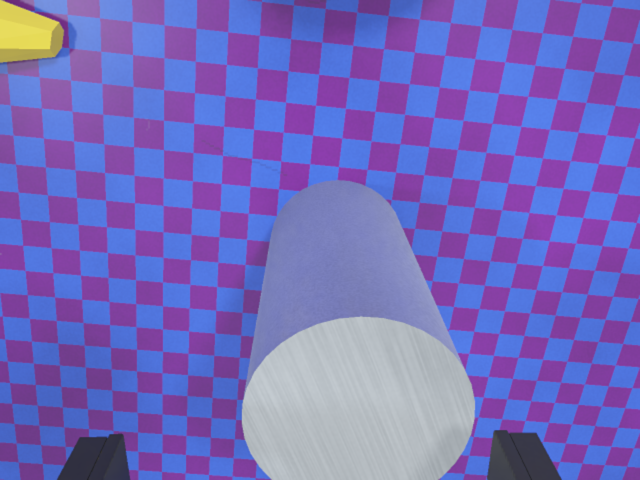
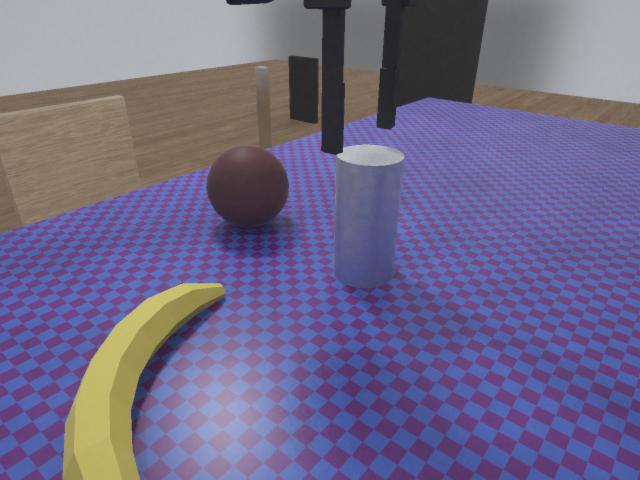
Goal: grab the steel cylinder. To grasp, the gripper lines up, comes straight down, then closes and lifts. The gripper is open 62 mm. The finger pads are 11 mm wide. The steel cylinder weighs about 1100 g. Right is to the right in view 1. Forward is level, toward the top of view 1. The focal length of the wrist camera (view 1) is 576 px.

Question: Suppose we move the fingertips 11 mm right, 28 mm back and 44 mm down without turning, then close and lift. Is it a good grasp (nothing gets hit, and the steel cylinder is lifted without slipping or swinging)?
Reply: No
